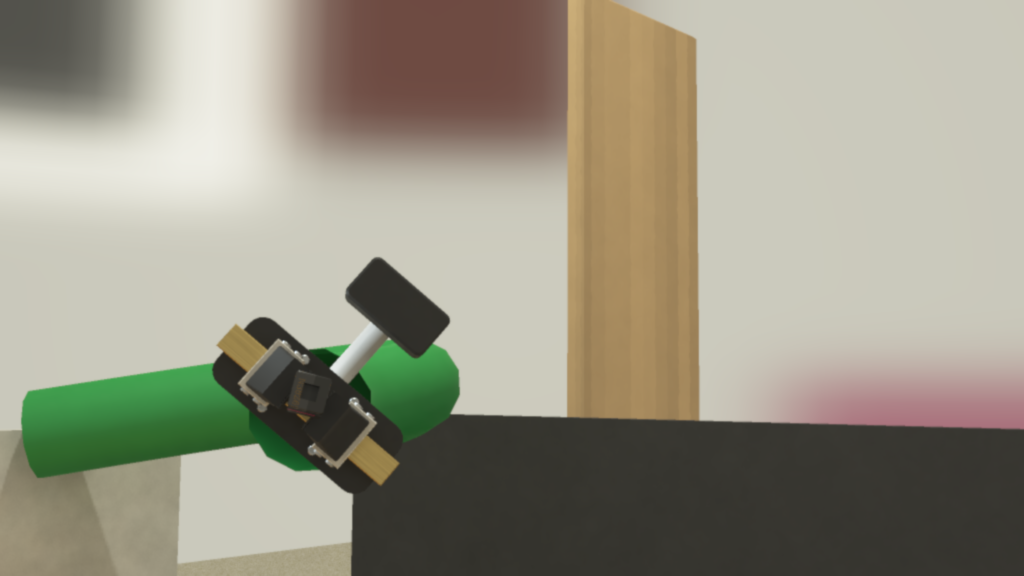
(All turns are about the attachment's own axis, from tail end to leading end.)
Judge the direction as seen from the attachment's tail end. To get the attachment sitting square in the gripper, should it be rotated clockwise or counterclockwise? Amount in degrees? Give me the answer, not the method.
Counterclockwise, 26.0°

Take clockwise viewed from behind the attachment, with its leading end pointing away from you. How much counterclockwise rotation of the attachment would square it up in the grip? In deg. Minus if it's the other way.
26.0
